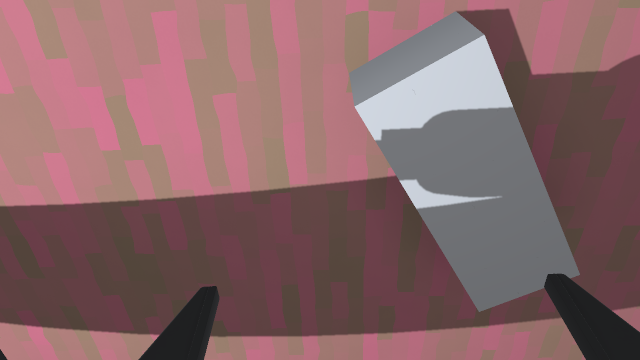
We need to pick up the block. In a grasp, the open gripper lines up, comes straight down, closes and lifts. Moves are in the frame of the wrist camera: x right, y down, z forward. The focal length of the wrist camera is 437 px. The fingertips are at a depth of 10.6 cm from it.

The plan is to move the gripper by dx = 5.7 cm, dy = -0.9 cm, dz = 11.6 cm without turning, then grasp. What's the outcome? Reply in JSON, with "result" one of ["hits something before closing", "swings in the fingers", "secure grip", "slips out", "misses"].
{"result": "hits something before closing"}

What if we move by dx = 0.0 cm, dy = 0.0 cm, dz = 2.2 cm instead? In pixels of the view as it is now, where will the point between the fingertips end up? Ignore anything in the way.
[369, 267]

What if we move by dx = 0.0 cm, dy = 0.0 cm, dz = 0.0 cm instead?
[379, 284]

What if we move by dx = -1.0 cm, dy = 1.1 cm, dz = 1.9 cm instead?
[336, 307]
